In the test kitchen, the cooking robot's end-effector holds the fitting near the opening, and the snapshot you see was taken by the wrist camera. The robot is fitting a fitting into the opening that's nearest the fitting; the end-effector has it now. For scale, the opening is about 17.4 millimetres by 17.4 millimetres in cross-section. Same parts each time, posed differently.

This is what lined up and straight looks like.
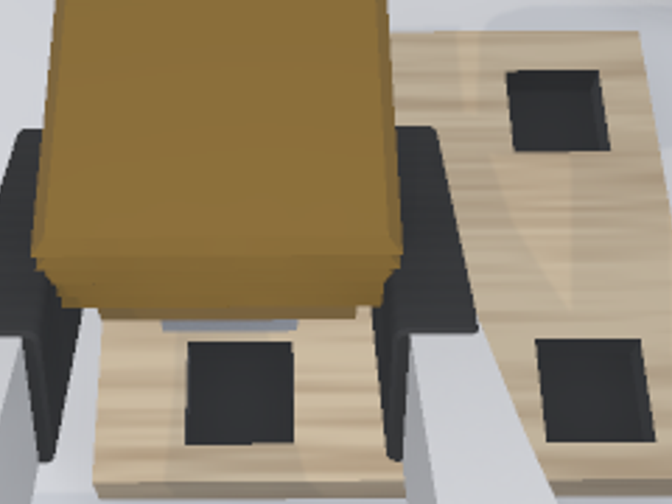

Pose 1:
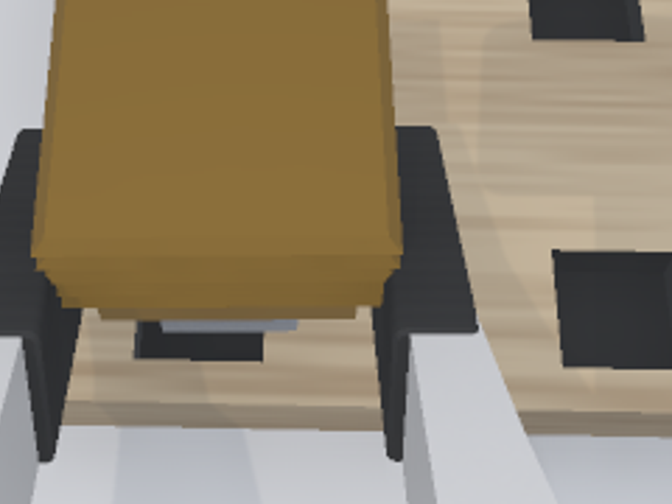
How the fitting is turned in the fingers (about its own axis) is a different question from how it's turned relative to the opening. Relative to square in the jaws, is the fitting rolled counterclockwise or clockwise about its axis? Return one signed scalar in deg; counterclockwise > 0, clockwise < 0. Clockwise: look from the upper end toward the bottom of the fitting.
0
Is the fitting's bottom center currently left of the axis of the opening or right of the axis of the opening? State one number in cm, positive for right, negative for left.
0.43
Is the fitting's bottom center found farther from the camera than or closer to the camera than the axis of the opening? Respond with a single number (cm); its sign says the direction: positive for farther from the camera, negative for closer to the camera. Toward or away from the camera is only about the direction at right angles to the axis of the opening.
-0.06
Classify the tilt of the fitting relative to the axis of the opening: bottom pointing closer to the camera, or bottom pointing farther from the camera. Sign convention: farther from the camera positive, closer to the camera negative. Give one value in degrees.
0
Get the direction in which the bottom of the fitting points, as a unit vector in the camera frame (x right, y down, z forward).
[0.00, 0.50, 0.87]
